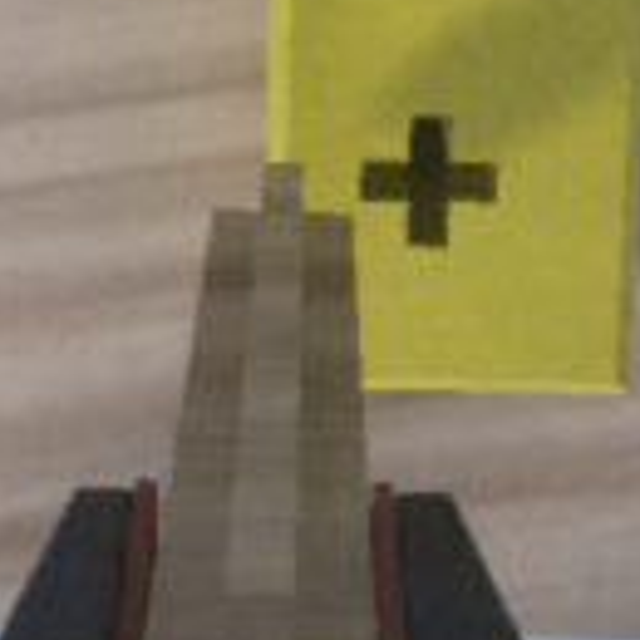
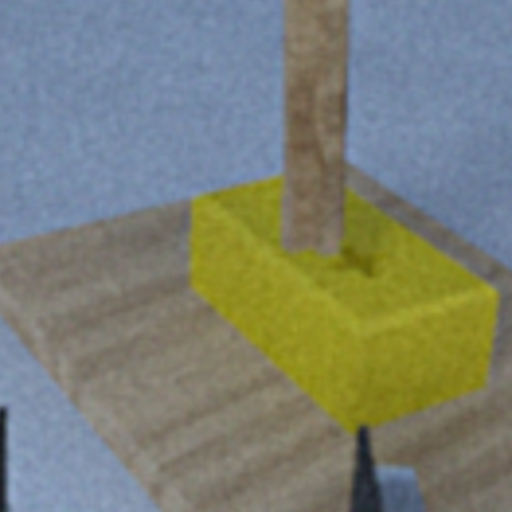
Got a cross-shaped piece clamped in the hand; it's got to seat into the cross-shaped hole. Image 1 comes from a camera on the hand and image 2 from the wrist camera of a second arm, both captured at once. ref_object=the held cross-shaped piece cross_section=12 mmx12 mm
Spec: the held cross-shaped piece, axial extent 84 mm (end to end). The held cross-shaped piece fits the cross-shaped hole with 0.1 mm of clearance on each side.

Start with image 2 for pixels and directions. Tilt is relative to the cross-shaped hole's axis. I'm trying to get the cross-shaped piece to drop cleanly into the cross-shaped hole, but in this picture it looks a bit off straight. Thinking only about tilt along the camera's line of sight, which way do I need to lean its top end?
Toward the camera

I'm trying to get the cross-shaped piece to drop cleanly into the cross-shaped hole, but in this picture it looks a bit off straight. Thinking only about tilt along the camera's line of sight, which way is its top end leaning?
Away from the camera

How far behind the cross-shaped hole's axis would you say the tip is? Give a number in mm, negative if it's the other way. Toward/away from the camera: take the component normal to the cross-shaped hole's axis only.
-9.4

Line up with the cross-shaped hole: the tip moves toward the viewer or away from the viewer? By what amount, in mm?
9.4 mm away

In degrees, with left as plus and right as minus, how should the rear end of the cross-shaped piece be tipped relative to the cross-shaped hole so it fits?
-3°

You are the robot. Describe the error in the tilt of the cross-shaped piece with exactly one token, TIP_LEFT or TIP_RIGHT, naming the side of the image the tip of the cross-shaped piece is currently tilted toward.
TIP_RIGHT

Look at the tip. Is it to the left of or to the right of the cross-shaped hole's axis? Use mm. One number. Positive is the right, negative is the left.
-9.3

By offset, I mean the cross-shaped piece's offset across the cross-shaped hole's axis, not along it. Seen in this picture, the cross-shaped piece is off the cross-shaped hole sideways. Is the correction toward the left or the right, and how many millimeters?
Toward the right, 9.3 mm
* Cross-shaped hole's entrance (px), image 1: [429, 181]
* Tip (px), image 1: [282, 231]
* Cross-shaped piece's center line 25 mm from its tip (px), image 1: [277, 325]
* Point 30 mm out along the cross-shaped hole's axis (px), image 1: [453, 310]
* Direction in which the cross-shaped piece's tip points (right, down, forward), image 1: [0.03, -0.12, 0.99]
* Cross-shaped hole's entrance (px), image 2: [359, 261]
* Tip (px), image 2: [313, 242]
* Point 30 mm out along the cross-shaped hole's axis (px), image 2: [371, 125]
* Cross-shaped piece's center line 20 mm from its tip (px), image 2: [314, 146]
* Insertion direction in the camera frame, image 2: [-0.03, 0.90, 0.43]
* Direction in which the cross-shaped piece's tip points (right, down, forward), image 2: [0.02, 0.92, 0.39]
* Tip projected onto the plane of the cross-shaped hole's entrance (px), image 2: [310, 280]
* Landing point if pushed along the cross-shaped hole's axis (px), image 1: [282, 197]
